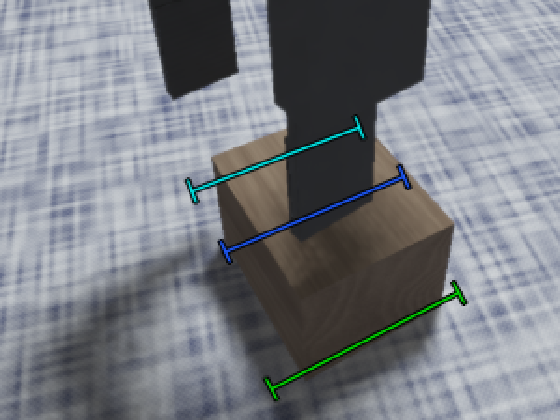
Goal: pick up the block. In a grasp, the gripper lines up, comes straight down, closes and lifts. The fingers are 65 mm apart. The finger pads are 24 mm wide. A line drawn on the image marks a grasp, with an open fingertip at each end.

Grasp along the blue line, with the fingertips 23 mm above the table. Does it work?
Yes
